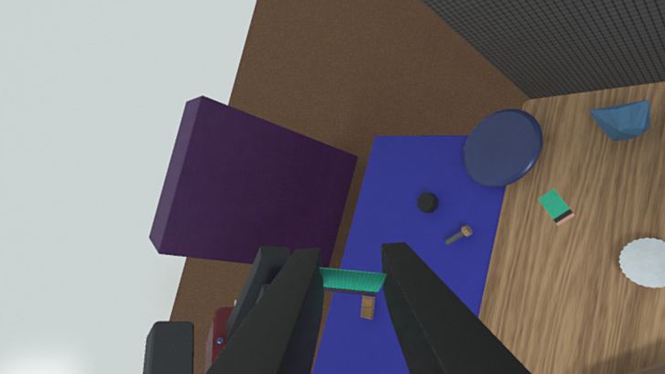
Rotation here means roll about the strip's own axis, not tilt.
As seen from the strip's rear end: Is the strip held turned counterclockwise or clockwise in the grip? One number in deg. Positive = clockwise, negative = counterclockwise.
+9
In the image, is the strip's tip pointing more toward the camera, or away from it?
away
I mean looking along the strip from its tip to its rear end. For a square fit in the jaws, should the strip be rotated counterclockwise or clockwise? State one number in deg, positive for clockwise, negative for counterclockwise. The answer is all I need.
+9
